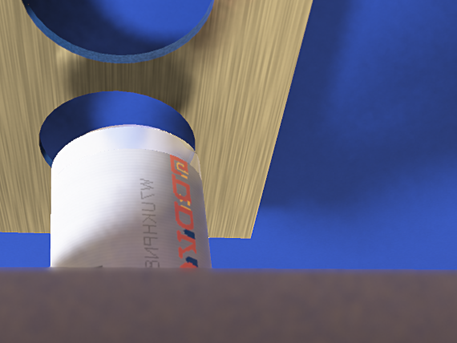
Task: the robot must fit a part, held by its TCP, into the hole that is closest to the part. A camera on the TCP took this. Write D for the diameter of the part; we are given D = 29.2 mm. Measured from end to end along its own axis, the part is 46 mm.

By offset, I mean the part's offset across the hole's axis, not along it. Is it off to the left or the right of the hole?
right

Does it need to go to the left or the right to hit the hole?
left

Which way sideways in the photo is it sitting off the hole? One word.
right

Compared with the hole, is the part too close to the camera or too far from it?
Too close

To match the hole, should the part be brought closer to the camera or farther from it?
Farther

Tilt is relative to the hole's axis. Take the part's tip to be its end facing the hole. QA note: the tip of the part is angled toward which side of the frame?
Left

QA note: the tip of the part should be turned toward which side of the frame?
Right

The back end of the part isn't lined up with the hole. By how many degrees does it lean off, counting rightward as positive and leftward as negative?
+4°

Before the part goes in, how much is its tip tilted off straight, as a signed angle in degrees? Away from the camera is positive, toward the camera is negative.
-5°

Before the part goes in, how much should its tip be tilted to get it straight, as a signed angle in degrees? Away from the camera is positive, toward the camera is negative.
+5°
